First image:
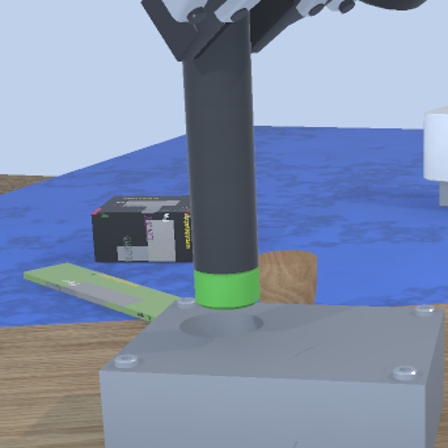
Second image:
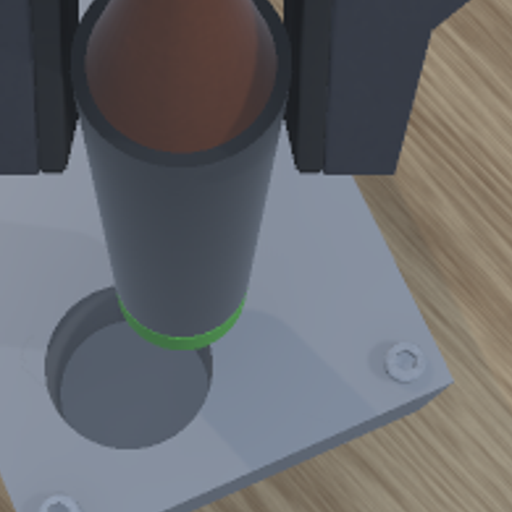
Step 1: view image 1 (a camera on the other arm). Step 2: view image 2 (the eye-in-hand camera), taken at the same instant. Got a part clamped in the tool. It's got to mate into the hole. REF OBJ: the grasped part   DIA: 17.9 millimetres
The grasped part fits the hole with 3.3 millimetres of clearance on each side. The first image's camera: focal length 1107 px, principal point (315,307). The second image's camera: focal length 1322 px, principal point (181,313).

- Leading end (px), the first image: (228,301)
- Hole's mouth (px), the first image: (221,324)
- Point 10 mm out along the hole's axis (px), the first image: (220,291)
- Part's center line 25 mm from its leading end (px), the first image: (223,213)
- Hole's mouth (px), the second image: (128,366)
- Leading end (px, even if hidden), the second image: (181,289)
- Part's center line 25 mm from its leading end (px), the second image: (181,241)
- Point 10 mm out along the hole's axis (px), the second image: (125,353)
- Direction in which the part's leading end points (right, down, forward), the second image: [0.00, 0.21, 0.98]
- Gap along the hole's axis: 10.2 mm
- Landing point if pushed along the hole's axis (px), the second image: (181,305)
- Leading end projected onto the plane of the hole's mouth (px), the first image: (229,336)

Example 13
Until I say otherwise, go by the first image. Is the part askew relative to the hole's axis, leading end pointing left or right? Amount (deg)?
0 degrees

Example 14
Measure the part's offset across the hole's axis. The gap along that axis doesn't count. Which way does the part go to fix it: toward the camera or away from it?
Away from the camera, 11.7 mm.

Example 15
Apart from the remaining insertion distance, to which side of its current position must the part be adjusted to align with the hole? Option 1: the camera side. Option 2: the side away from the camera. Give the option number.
2
